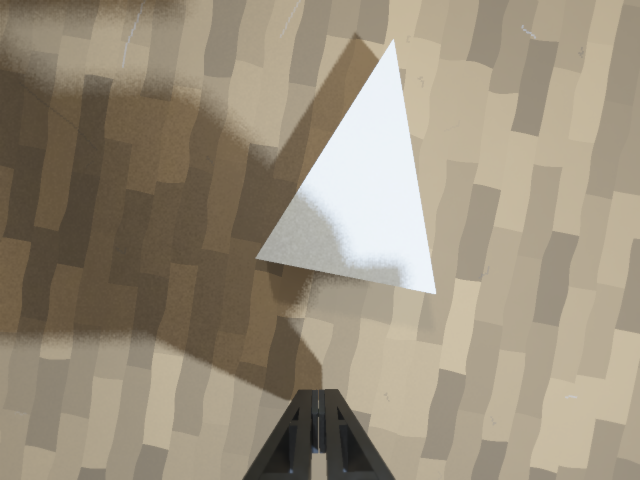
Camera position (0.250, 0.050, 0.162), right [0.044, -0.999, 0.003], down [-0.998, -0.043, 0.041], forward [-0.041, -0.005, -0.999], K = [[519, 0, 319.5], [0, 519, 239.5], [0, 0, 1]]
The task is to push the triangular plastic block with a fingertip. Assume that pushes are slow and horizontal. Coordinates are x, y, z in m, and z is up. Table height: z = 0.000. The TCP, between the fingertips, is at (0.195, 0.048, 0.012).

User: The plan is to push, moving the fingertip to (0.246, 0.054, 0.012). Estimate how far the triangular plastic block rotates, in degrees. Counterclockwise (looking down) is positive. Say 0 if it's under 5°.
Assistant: -13
